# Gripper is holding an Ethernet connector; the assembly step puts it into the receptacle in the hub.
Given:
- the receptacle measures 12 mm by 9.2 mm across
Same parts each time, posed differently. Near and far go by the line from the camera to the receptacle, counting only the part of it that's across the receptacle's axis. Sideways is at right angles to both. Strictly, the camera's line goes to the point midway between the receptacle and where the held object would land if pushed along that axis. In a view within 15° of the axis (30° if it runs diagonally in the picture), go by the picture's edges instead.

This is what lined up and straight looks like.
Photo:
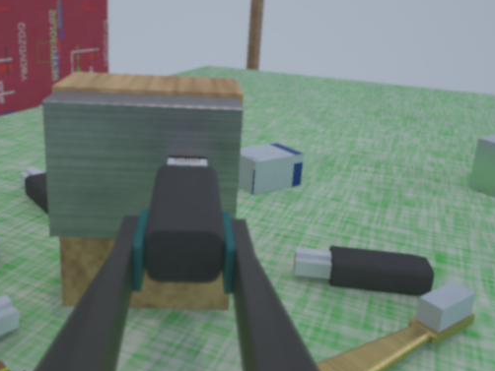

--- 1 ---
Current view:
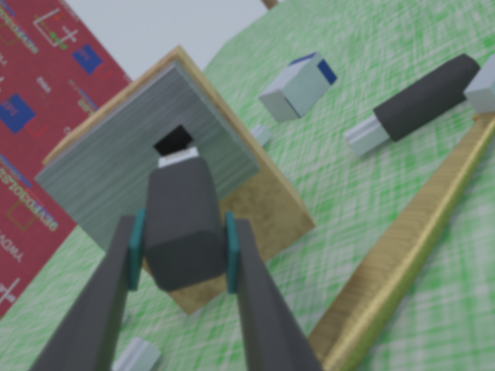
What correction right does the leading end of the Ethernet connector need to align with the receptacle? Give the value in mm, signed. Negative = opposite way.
-3.0
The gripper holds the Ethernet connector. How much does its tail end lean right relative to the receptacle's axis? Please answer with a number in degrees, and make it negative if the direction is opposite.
3
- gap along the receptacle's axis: 10.1 mm

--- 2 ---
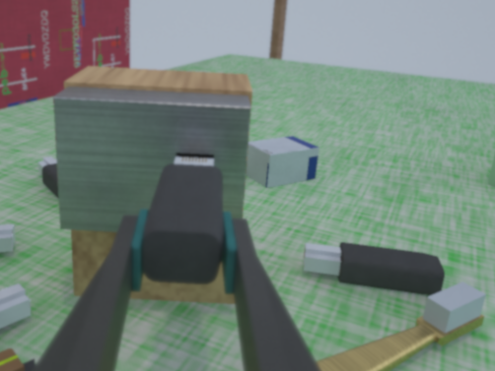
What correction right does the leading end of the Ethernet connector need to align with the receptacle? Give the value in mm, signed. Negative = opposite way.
-0.1
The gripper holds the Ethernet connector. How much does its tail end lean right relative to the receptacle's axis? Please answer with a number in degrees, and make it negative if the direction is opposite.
0
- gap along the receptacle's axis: 3.5 mm

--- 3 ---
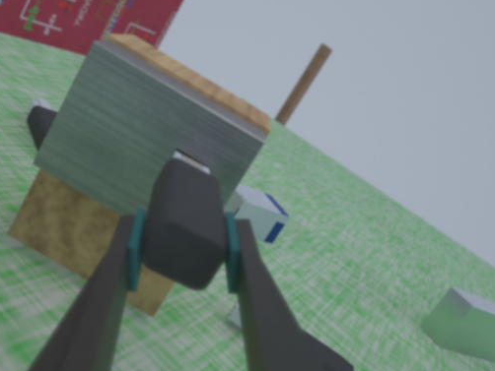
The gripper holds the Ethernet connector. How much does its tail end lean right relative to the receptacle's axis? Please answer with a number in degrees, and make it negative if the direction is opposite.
8
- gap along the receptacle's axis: 1.7 mm

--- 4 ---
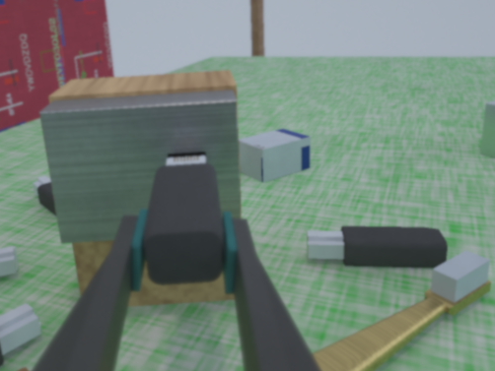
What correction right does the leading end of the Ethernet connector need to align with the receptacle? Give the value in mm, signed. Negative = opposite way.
0.1
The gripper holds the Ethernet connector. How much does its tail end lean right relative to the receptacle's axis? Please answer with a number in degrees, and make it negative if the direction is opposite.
0
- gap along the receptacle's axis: 4.1 mm

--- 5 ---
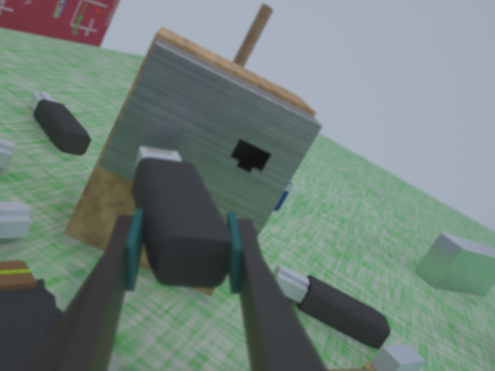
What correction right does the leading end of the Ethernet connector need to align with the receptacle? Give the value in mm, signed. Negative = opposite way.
29.8
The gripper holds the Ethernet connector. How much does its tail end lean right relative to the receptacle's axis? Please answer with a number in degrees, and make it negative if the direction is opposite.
12
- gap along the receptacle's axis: 12.1 mm

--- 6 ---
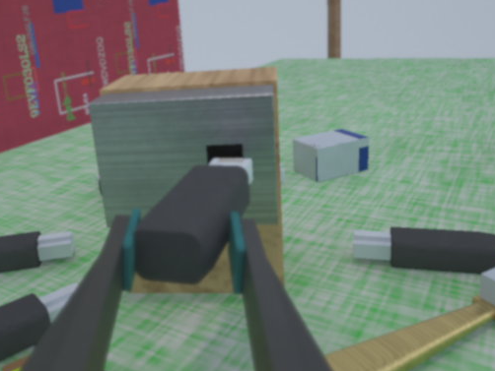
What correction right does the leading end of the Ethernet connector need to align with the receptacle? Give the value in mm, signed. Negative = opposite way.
-3.7
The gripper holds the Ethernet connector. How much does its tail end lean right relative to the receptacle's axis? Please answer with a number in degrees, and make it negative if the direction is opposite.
-10
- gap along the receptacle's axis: 11.1 mm

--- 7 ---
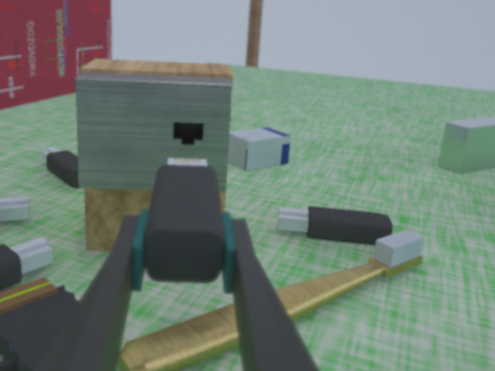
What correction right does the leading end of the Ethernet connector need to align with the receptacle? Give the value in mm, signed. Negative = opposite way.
-0.1
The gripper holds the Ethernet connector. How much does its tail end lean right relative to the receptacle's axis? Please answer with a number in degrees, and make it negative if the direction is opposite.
0
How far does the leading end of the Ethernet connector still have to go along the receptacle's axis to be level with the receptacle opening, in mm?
Unclear from nearly end-on: about 39 to 60 mm. A side view would help.
